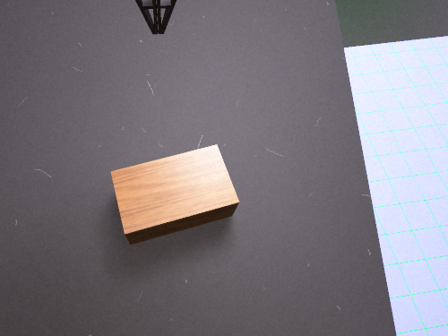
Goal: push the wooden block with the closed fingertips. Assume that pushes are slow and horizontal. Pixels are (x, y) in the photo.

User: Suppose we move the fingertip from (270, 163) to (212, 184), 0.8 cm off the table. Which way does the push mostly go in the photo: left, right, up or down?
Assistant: left

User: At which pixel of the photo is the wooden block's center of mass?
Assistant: (173, 194)

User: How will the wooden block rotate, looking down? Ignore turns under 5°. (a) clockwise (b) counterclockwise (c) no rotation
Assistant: c
